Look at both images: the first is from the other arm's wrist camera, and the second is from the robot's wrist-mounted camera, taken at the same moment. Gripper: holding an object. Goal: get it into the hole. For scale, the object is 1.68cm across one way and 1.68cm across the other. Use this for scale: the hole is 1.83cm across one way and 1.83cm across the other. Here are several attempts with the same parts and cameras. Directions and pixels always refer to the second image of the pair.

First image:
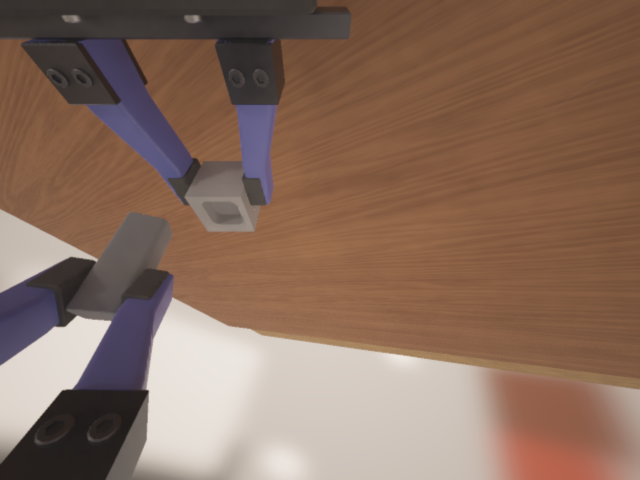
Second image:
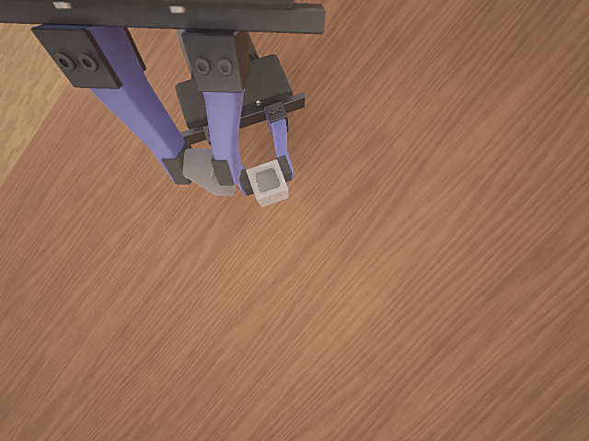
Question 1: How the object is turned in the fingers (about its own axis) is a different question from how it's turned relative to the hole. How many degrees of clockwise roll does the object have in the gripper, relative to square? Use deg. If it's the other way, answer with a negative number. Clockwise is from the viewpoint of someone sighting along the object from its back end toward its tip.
0

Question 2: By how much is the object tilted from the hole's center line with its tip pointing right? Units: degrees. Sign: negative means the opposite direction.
0

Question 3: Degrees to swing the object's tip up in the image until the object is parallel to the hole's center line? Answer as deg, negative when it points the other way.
-2
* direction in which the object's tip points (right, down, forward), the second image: [-0.02, 0.10, 0.99]

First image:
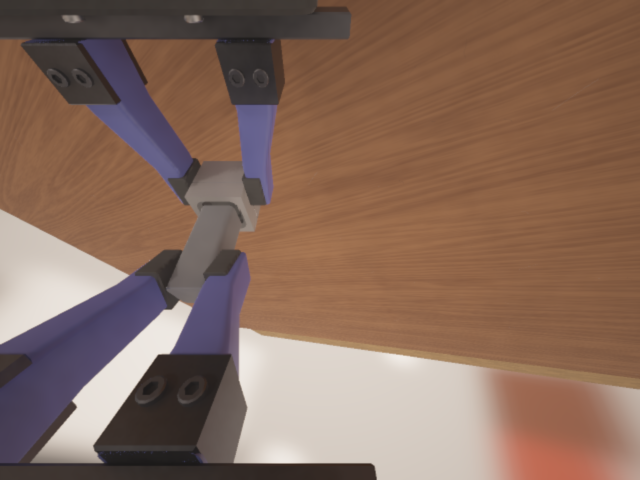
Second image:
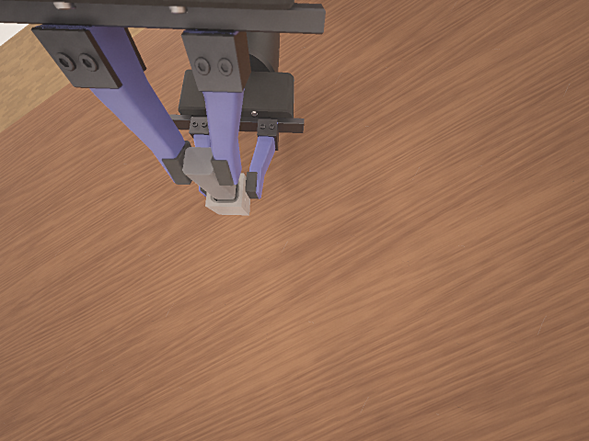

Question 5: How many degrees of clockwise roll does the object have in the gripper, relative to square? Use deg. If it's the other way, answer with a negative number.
0

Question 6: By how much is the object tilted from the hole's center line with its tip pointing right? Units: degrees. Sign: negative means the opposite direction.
0

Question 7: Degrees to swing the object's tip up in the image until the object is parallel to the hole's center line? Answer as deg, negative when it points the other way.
0
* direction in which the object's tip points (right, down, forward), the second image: [-0.02, 0.20, 0.98]

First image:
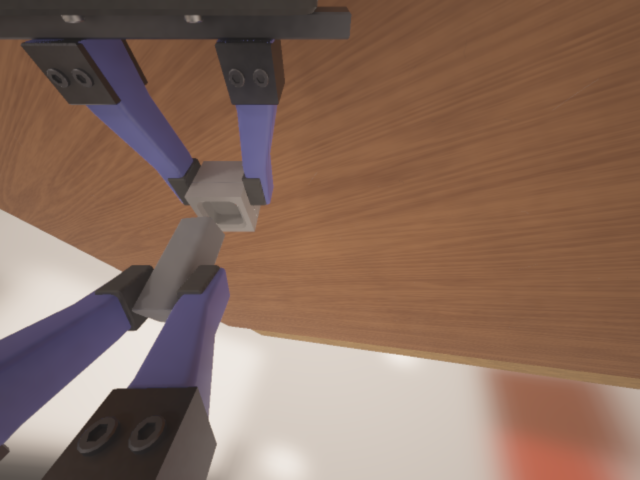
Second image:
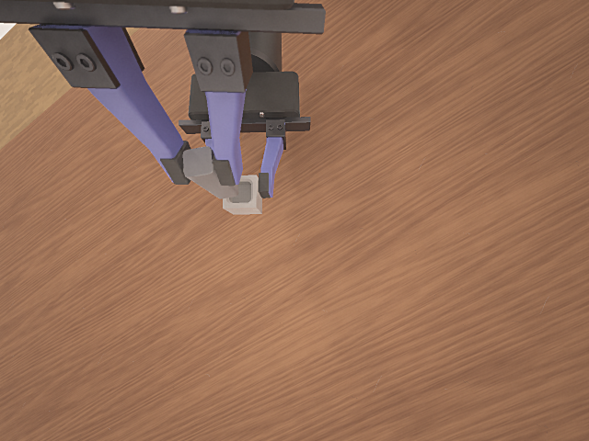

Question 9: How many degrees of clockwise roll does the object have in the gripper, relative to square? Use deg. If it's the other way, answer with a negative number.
-11

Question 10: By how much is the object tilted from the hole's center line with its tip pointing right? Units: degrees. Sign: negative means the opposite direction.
2

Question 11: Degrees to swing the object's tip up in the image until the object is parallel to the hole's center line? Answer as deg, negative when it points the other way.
1
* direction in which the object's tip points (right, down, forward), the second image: [0.03, 0.16, 0.99]
